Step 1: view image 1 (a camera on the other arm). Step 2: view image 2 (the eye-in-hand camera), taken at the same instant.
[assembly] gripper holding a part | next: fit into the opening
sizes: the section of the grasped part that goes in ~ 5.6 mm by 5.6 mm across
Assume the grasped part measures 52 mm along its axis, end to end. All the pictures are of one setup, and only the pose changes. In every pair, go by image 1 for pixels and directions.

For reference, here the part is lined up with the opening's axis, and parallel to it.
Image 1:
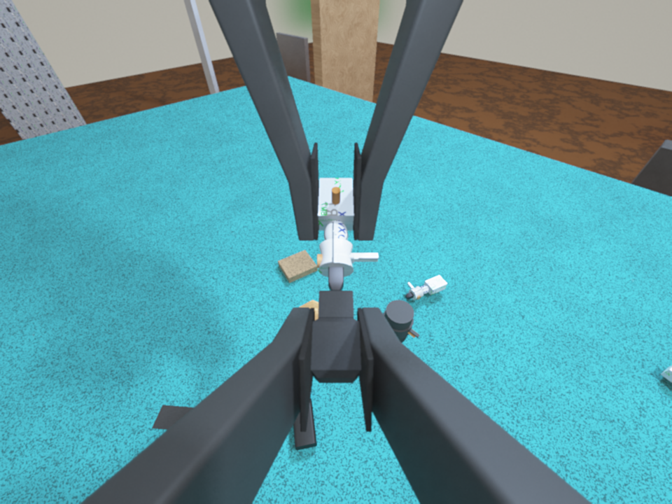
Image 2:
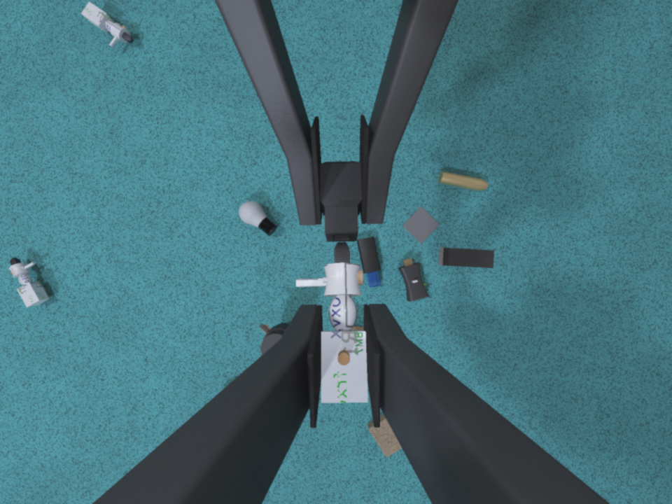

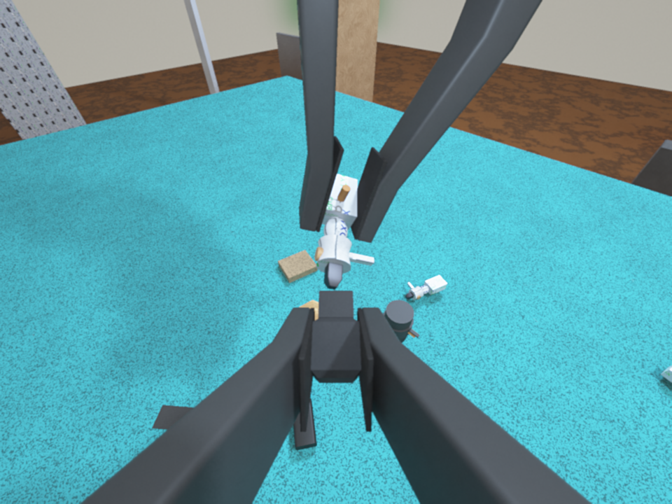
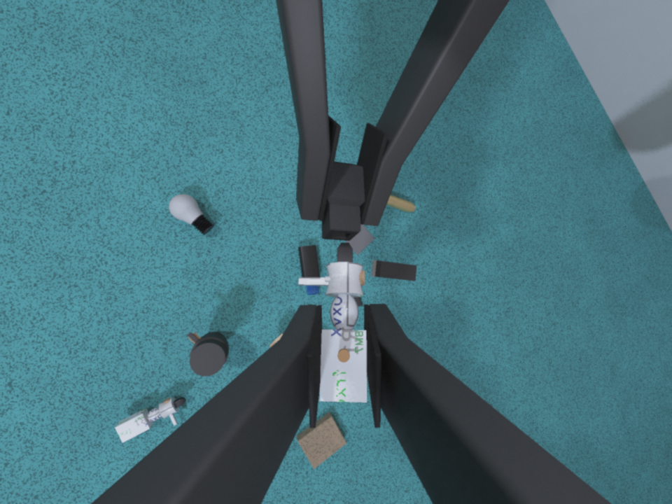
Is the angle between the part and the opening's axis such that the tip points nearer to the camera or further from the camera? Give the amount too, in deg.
0°
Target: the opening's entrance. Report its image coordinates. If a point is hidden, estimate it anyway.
x=336, y=296
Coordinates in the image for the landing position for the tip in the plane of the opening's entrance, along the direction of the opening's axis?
x=332, y=296

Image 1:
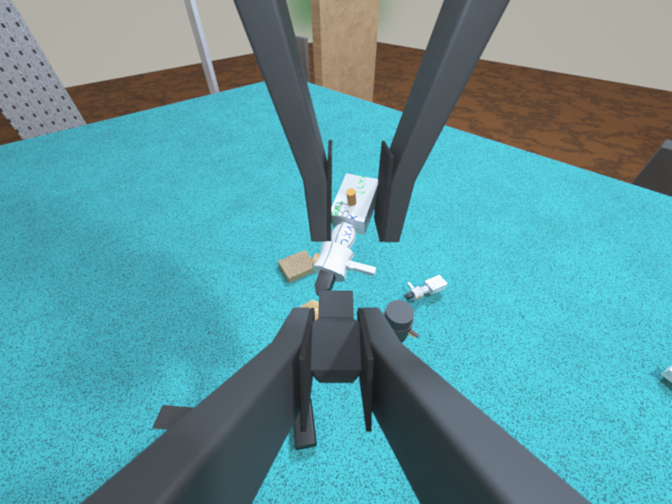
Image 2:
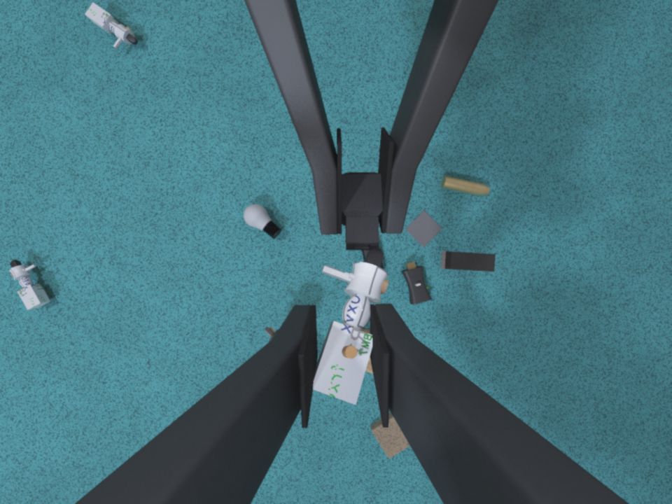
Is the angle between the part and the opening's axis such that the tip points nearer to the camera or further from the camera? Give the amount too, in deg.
further, 8°
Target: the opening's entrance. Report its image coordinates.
x=336, y=296
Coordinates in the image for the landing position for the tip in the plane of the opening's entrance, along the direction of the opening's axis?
x=320, y=297
